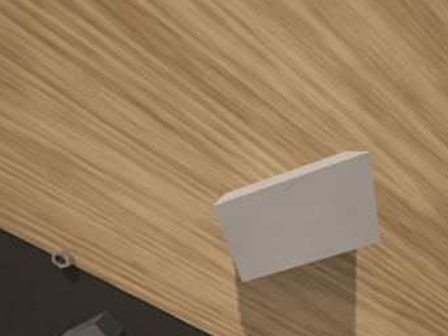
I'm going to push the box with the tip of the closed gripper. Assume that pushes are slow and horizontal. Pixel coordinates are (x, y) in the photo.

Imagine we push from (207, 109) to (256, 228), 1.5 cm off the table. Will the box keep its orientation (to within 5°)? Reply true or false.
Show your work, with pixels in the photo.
In the photo, it goes mostly down.
The center of mass is at (295, 215).
The push's line passes left of the center of mass.
Pushing down, left of the center of mass, turns it counterclockwise.
Answer: false
